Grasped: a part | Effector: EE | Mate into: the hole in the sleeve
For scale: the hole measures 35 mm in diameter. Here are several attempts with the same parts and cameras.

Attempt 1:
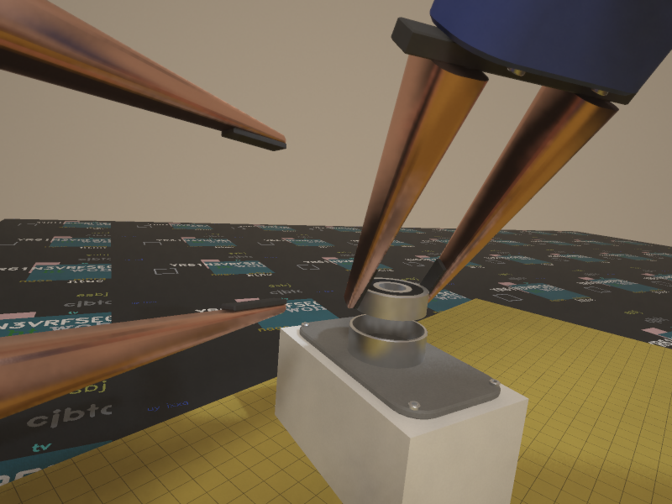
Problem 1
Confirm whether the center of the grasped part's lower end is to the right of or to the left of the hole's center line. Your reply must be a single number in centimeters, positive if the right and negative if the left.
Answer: 0.0
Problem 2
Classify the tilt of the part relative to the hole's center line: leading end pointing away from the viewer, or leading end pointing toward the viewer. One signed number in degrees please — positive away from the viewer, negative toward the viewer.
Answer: 0
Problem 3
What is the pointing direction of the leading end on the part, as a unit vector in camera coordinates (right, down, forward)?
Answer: [-0.09, 0.98, 0.18]

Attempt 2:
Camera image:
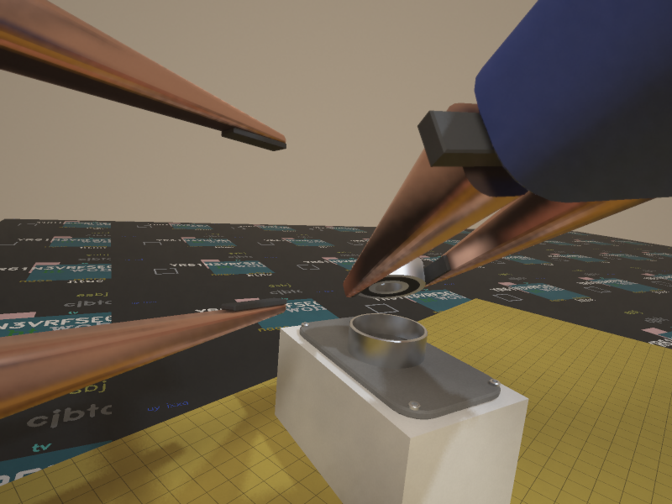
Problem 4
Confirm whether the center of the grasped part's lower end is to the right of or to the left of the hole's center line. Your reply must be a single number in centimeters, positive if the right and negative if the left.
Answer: -0.2
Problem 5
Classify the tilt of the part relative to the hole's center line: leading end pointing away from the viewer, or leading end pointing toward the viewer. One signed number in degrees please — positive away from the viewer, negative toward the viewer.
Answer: -33
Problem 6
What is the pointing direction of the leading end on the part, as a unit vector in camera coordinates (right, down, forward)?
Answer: [0.03, 0.91, -0.41]
